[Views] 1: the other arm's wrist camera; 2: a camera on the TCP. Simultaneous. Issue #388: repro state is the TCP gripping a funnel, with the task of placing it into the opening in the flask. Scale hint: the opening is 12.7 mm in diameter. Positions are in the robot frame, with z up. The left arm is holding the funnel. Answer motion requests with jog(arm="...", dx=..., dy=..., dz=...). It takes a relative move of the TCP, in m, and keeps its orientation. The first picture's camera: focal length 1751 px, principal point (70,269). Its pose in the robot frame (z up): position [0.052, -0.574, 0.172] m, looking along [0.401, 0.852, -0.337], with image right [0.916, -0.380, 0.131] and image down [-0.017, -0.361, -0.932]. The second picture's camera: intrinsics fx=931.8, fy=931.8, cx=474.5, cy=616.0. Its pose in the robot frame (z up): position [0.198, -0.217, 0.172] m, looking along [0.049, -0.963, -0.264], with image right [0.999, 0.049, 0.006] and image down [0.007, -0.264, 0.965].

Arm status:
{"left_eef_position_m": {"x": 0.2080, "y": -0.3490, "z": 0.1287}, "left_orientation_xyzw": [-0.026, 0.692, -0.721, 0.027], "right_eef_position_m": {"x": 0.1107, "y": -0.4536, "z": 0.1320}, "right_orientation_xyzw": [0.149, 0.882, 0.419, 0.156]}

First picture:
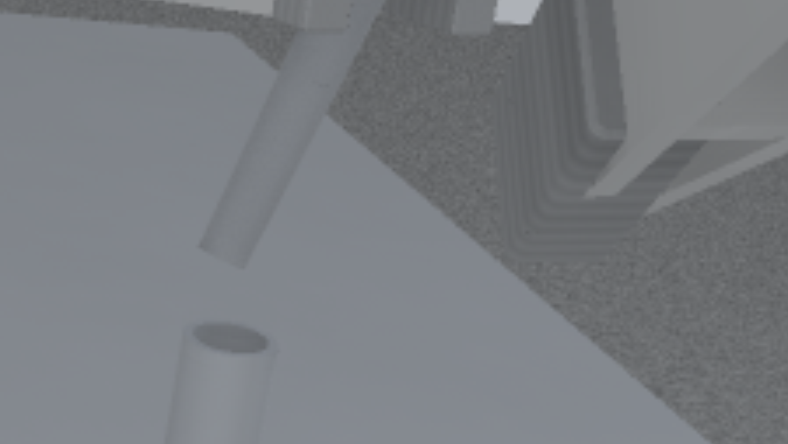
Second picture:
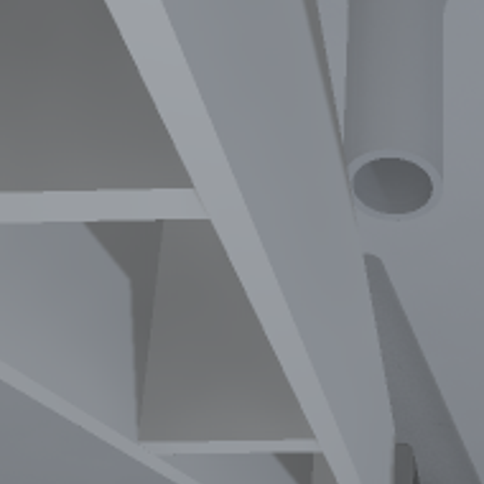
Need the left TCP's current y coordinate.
-0.3490
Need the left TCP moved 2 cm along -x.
jog(arm="left", dx=-0.0200, dy=0.0000, dz=0.0000)
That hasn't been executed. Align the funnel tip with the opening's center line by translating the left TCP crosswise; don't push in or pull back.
jog(arm="left", dx=0.0052, dy=0.0015, dz=0.0000)
